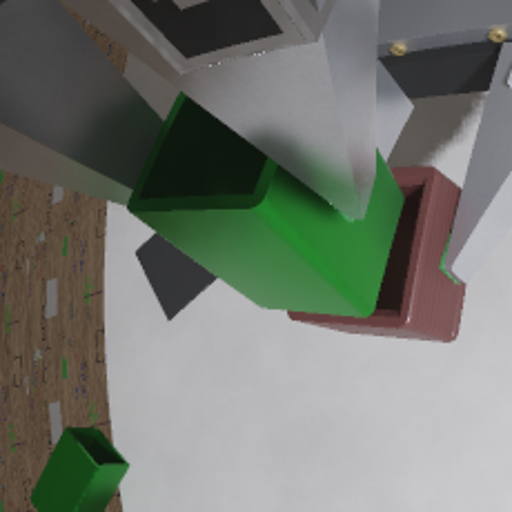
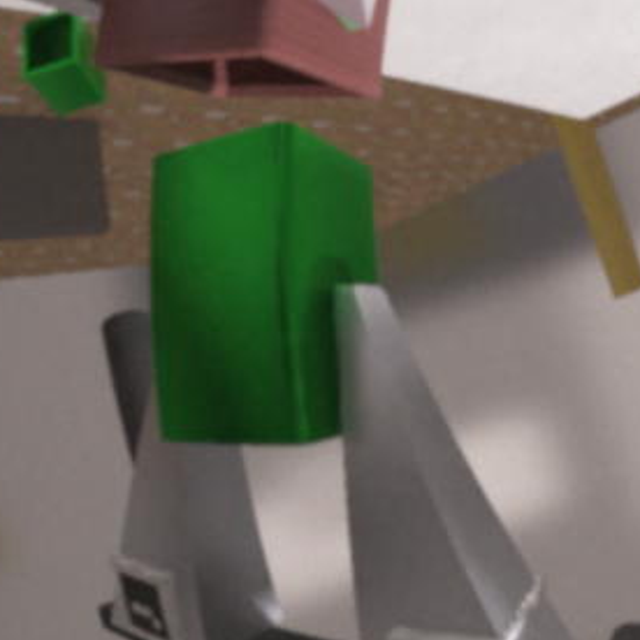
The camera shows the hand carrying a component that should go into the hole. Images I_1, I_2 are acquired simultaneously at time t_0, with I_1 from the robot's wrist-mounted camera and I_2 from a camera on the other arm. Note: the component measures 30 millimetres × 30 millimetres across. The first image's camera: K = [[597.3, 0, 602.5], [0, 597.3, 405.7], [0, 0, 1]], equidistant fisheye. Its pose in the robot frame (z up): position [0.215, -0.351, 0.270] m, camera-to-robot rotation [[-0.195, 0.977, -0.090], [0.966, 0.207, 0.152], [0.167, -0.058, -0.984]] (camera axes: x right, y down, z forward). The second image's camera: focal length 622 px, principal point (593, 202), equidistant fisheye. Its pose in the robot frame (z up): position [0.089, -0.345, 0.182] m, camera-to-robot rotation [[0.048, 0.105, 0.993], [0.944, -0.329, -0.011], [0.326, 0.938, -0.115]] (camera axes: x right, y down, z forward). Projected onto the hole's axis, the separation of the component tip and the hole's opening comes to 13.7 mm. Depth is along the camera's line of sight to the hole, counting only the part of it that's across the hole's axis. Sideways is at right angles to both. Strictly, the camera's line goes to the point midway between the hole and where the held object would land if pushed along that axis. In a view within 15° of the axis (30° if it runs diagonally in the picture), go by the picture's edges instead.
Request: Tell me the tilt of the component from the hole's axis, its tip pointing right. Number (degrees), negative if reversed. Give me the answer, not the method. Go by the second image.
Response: -3
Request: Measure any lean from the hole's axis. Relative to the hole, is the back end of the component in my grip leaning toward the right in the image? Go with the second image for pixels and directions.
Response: Yes
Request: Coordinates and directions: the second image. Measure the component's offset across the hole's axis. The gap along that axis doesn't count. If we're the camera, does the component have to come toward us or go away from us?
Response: toward us
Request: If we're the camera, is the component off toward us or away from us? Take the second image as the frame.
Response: away from us
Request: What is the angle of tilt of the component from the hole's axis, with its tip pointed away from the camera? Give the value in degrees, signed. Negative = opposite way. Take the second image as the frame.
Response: +17
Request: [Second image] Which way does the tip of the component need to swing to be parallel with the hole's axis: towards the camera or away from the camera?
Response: Towards
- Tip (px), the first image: (328, 248)
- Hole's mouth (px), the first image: (355, 243)
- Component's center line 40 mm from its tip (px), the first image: (236, 146)
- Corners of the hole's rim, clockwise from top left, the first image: (322, 188), (419, 181), (394, 309), (299, 303)
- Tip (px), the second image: (264, 163)
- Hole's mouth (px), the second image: (238, 81)
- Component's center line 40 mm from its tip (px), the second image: (276, 399)
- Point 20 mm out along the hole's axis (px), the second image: (228, 198)
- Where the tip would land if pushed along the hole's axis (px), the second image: (272, 85)
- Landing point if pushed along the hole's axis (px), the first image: (364, 263)
